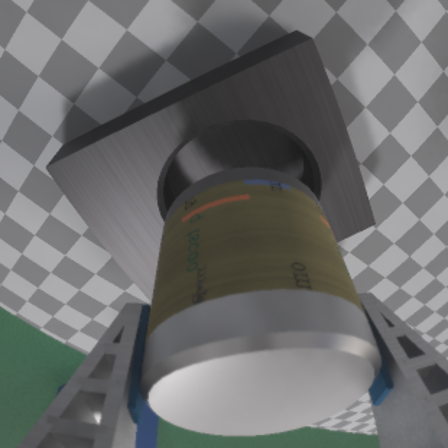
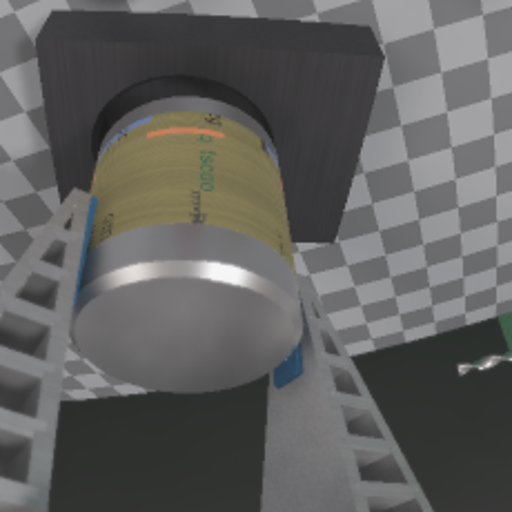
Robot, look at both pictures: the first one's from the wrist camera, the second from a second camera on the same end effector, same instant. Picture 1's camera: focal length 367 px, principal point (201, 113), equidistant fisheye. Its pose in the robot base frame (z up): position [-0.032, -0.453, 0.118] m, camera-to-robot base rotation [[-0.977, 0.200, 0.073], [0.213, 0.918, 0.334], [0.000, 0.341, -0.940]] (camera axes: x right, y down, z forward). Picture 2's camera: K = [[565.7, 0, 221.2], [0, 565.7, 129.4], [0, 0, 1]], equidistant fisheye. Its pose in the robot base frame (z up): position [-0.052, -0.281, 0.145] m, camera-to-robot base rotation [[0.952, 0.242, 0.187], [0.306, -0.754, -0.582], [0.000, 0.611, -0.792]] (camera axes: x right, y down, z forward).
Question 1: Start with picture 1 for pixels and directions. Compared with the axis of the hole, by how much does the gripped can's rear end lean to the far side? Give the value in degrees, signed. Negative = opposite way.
2
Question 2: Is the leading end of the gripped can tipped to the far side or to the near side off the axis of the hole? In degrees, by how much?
Near side, 2 deg
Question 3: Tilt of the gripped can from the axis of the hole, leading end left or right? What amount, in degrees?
Right, 1 deg
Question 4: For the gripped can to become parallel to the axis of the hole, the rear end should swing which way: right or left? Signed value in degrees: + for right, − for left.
1
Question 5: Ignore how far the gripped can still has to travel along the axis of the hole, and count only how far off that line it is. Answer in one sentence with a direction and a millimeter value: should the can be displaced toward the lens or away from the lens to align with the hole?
It should be displaced 5.2 mm toward the lens.
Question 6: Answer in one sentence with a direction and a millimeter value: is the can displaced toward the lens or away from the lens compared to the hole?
It is displaced 5.2 mm away from the lens.
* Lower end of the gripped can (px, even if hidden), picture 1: (244, 232)
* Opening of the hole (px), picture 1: (240, 197)
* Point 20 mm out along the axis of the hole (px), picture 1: (247, 236)
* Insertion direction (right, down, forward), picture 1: [0.00, -0.34, 0.94]
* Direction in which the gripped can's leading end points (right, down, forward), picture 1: [0.01, -0.37, 0.93]
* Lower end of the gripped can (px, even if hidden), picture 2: (187, 167)
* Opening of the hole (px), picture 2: (182, 153)
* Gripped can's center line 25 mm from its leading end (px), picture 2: (186, 234)
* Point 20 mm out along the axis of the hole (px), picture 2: (178, 201)
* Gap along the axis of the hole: 11.5 mm
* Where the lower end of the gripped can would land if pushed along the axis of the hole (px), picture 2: (189, 141)
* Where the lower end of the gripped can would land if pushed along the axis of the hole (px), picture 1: (240, 210)
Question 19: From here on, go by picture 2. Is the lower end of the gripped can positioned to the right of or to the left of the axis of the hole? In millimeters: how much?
Right, 1.9 mm
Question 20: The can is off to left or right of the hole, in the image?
Right
